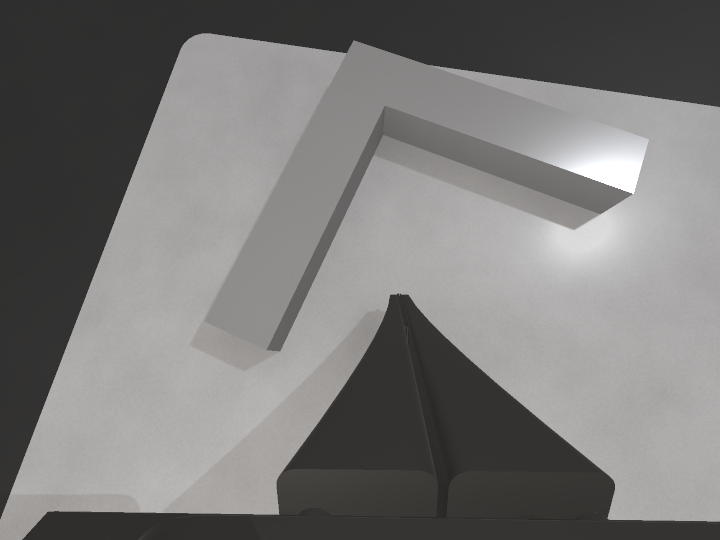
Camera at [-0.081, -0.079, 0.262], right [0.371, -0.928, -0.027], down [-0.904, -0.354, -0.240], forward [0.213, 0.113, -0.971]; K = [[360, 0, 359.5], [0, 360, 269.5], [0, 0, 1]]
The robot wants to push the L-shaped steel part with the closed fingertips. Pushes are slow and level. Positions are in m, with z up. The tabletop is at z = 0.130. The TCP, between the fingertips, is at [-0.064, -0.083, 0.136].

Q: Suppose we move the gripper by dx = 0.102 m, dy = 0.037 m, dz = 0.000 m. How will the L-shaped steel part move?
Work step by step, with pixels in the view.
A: The push goes from [398, 316] to [399, 57].
In the view, it goes mostly up.
The center of mass is at [400, 166]. Projected to the push's height, it's at [399, 170].
The push's line passes through the center of mass.
Pushing up, through the center of mass, slides it with almost no turn.
Answer: It slides along with almost no turn.

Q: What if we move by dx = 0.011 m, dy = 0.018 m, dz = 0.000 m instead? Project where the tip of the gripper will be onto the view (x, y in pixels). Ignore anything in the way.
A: [362, 270]
